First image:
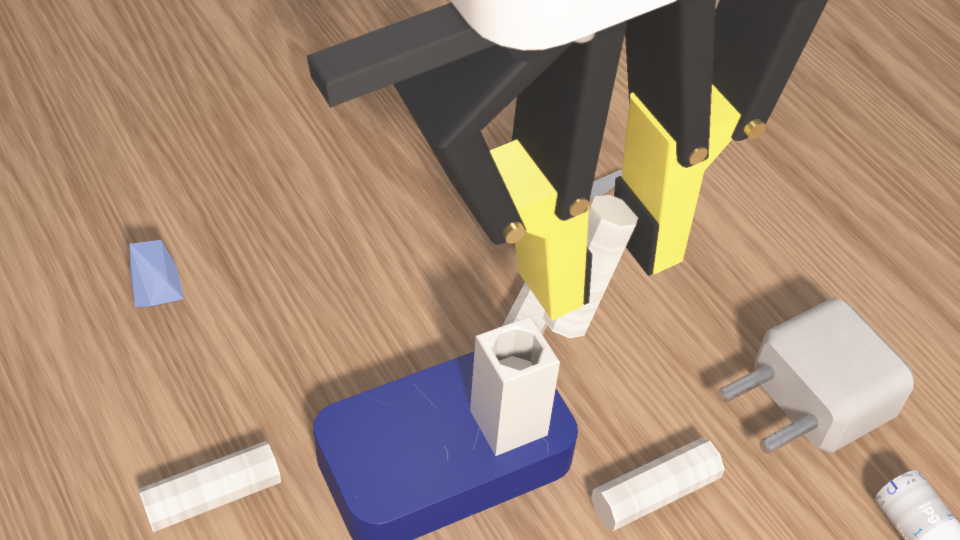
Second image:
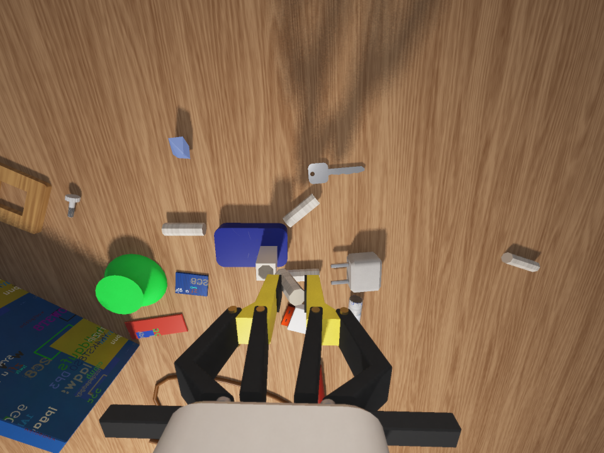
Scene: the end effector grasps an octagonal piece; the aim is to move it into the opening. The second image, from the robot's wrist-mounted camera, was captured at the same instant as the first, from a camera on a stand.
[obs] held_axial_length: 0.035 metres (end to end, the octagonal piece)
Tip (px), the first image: [565, 321]
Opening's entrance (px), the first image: [517, 347]
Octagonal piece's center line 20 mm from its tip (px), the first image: [592, 260]
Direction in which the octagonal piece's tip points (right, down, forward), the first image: [-0.29, 0.76, 0.59]
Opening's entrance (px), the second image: [265, 272]
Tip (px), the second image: [281, 275]
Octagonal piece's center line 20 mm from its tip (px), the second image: [290, 286]
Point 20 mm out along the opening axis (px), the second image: [263, 285]
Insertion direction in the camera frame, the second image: [-0.06, -0.31, 0.95]
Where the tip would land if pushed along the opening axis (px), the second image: [281, 272]
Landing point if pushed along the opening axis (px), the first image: [563, 332]

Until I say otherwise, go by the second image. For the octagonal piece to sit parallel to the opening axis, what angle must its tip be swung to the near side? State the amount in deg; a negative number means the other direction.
7

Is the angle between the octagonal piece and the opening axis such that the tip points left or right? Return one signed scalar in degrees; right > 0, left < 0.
-17

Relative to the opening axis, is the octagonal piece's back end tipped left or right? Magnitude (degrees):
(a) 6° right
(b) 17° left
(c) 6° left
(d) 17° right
d

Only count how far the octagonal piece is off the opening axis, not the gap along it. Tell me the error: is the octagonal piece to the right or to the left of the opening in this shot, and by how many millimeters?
To the right, 13 millimeters
